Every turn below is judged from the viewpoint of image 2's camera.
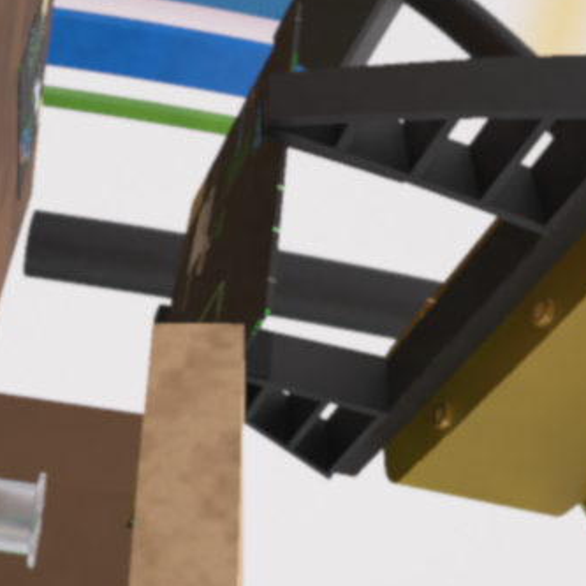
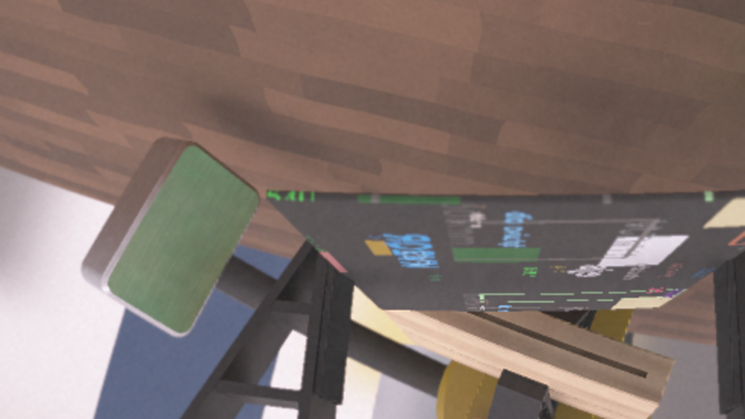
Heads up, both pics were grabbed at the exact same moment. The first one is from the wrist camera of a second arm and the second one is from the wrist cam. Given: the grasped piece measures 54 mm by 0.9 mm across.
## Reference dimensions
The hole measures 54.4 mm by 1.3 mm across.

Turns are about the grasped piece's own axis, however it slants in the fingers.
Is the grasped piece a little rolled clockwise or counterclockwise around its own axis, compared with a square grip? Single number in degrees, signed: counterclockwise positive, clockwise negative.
+2.5
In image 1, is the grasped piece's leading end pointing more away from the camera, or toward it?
toward
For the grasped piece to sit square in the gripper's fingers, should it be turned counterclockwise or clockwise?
clockwise
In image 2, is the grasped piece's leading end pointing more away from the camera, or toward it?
away
